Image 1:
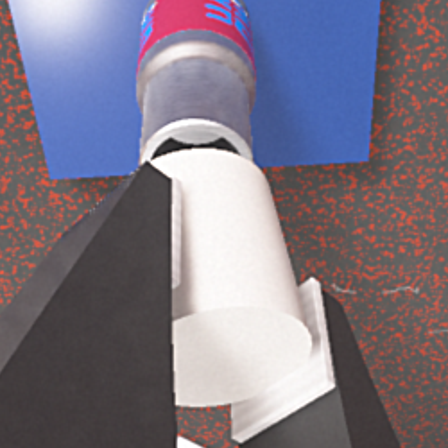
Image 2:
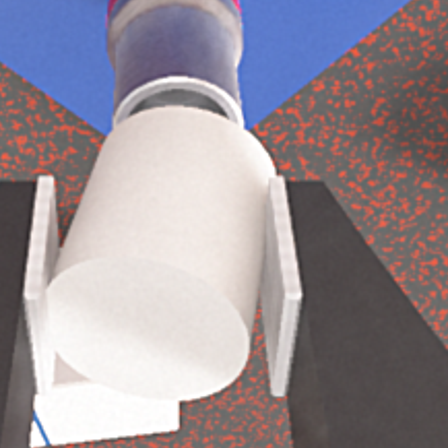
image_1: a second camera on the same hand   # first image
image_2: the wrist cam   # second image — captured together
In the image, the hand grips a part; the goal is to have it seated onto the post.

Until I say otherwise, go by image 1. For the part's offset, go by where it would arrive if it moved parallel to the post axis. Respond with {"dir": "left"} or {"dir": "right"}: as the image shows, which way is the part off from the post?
{"dir": "left"}
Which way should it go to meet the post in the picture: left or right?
Right
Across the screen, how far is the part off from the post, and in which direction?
0.7 mm to the left
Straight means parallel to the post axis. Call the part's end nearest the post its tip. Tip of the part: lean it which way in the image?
Right
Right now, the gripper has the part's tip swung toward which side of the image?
Left
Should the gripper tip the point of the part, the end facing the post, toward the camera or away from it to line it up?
Away from it
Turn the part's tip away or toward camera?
away
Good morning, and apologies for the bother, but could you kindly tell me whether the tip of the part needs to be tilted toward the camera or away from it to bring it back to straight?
Away
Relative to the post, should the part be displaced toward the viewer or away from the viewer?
Away from the viewer
